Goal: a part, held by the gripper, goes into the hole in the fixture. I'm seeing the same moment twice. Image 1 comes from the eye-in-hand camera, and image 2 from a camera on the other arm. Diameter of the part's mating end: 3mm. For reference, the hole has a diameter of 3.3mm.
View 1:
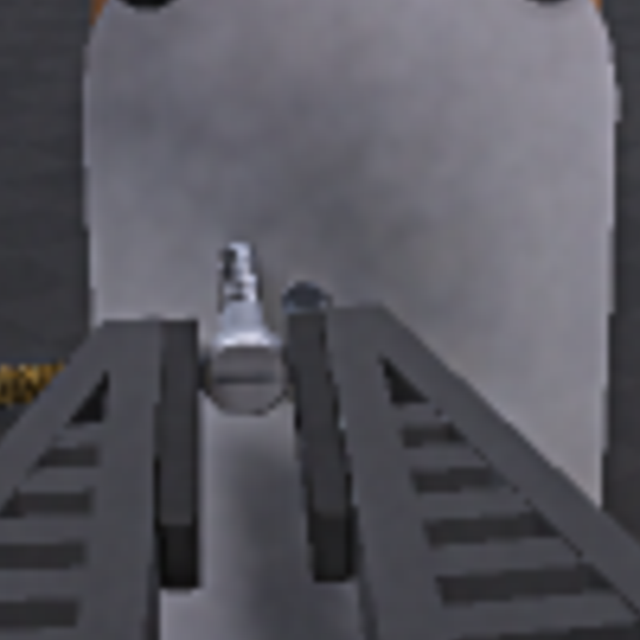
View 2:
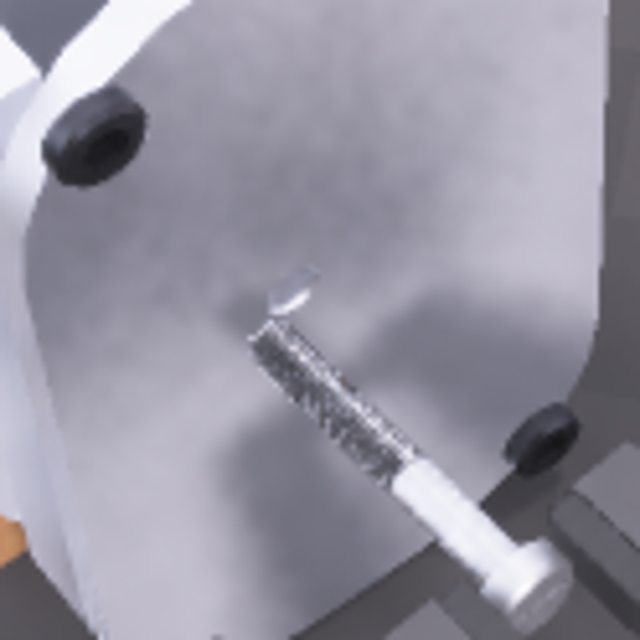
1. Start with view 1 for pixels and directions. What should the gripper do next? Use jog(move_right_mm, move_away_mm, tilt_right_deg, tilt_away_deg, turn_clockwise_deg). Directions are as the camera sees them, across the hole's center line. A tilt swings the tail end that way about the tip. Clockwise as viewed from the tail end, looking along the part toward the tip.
jog(5.3, 5.0, -3, 2, 0)
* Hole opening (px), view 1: (305, 303)
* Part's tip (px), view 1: (239, 260)
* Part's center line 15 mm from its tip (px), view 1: (243, 331)
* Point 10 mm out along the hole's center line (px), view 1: (304, 355)
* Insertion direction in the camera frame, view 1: [0.06, -0.23, 0.97]
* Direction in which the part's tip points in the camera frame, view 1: [0.00, -0.19, 0.98]
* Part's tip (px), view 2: (266, 338)
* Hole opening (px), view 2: (293, 290)
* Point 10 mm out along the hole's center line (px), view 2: (394, 404)
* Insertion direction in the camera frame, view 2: [-0.61, -0.68, 0.40]
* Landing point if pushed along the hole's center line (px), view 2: (219, 284)
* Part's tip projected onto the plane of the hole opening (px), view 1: (241, 238)
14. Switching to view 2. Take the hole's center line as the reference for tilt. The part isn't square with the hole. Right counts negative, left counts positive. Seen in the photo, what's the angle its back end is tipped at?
-4°
